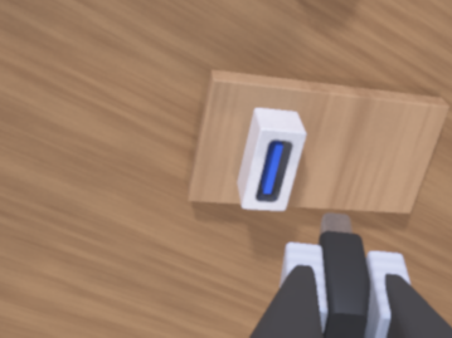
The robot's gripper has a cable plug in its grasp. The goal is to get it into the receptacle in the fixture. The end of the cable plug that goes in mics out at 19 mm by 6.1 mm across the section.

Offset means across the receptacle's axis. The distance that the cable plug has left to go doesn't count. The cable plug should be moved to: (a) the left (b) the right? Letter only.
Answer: a
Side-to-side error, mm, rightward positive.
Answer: 7 mm
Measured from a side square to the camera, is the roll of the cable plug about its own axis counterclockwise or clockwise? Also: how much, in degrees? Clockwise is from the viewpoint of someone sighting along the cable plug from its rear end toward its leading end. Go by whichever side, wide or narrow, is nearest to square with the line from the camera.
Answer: Clockwise, 14°
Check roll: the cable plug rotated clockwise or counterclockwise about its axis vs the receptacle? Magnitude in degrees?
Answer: Counterclockwise, 6°
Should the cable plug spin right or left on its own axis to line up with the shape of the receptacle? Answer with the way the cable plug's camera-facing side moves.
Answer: Right
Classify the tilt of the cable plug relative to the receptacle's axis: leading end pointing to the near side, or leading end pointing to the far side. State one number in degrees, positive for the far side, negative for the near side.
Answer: 6
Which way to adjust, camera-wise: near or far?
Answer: Near.
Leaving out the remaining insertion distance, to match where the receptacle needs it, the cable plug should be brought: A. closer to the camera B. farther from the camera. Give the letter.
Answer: A
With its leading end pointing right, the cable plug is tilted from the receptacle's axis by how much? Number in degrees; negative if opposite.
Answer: 10
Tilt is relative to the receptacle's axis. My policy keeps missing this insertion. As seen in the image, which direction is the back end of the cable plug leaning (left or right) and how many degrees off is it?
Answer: Left, 10 degrees
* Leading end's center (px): (330, 248)
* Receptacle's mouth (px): (273, 171)
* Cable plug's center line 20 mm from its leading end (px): (339, 324)
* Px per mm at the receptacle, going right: 3.8
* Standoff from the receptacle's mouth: 28 mm
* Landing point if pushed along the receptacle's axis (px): (302, 172)
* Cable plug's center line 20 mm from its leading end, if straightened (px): (359, 326)
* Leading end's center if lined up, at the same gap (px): (296, 248)
